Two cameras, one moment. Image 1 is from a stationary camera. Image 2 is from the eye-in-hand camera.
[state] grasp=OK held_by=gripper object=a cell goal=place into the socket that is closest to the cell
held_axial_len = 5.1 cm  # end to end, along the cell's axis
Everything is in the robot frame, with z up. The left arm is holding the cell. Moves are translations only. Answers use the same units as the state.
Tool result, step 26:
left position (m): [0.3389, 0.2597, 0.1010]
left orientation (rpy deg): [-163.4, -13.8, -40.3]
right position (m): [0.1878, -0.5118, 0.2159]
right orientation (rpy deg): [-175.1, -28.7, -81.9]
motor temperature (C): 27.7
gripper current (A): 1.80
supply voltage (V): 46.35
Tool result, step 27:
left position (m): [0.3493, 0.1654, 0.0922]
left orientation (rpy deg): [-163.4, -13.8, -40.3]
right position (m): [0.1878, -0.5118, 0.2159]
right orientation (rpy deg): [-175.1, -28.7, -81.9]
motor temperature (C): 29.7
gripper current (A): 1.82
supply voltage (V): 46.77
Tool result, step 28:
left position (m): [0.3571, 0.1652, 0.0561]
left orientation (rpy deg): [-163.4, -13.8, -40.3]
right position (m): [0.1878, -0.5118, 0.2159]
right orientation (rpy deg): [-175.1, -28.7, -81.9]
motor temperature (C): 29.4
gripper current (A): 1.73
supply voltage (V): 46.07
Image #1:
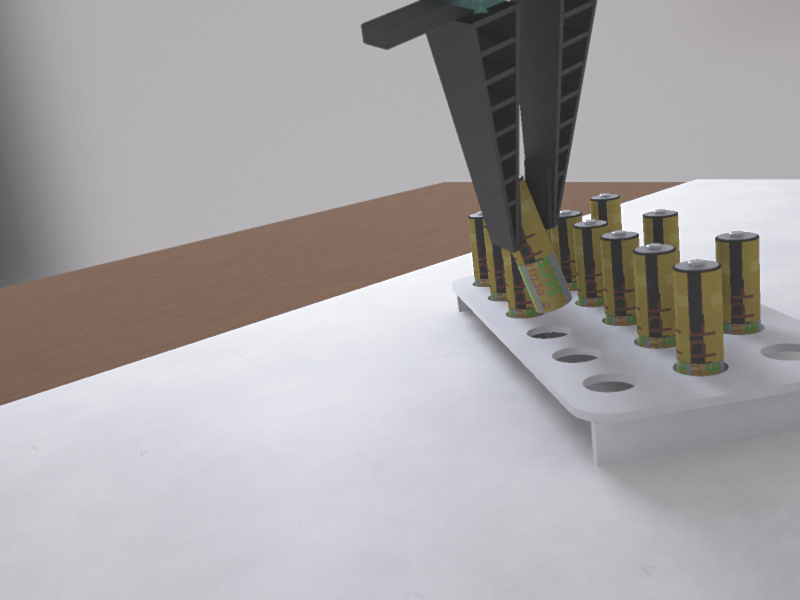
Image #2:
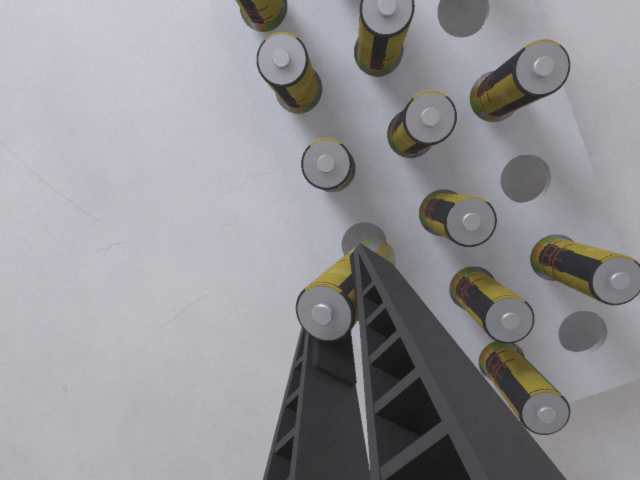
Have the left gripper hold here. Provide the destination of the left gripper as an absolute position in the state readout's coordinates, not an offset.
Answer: [0.3571, 0.1652, 0.0561]
